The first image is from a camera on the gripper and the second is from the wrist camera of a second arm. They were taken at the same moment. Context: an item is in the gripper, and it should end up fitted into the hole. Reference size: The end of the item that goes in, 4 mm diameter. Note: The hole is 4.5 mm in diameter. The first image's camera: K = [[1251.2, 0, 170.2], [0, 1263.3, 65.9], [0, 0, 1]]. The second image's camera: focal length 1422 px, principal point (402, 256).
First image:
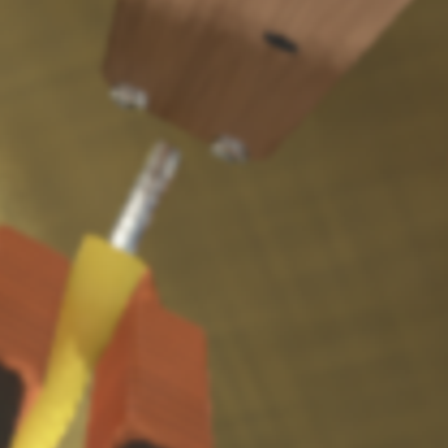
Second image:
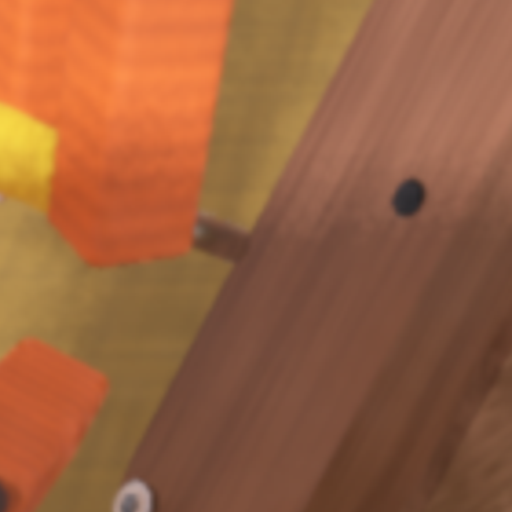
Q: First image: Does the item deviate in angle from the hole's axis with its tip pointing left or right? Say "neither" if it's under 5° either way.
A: neither
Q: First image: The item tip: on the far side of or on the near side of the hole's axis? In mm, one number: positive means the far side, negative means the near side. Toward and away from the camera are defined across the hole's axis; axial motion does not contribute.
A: 12.5
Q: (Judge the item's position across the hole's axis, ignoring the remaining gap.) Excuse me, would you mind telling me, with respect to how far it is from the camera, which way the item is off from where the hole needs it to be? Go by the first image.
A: Too far from the camera
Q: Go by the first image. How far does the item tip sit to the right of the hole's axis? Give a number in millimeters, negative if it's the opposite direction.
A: -6.1
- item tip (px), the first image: (167, 148)
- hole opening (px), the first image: (280, 42)
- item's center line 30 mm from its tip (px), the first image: (47, 386)
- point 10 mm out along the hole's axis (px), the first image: (242, 120)
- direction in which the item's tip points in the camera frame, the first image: [0.44, -0.85, 0.30]
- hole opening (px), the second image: (408, 197)
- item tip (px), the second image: (237, 245)
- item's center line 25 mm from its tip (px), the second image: (48, 169)
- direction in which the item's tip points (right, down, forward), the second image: [0.60, 0.27, 0.75]
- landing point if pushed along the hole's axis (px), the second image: (320, 279)
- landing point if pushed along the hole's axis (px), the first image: (216, 51)
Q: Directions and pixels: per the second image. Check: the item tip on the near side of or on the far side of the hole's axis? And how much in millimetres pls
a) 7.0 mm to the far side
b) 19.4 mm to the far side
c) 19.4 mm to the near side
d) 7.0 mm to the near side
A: a
